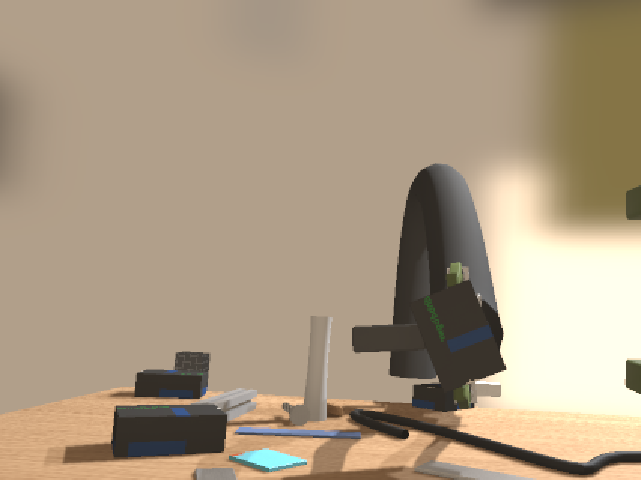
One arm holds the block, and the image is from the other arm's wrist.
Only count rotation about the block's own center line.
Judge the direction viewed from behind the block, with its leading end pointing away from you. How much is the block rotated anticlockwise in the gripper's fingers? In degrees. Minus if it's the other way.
-18
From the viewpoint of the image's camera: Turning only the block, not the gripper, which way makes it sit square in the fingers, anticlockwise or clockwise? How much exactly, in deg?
clockwise, 18 deg
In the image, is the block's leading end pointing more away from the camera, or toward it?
toward
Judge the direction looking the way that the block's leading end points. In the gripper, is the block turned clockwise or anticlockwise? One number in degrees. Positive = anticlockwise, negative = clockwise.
-18
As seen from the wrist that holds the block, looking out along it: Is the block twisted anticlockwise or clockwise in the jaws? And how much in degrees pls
clockwise, 18 deg
